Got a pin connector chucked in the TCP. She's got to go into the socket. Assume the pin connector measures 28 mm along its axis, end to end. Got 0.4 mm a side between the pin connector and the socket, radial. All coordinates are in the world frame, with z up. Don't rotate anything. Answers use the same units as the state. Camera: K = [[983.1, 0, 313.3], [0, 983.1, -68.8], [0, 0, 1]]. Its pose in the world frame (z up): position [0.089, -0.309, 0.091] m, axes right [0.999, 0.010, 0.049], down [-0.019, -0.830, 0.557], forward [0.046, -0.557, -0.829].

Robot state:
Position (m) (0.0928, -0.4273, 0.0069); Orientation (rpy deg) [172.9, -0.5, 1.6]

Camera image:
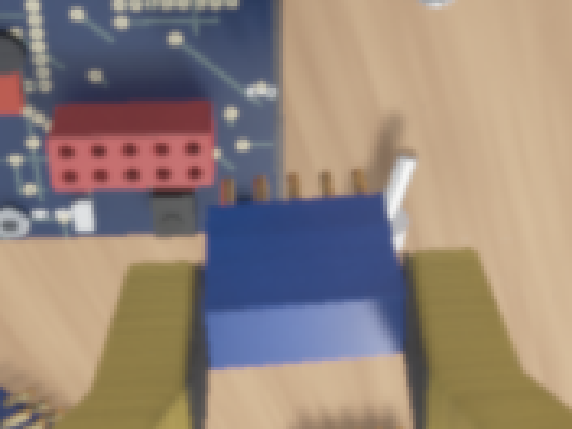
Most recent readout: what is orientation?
[172.9, -0.5, 1.6]
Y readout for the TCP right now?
-0.4273
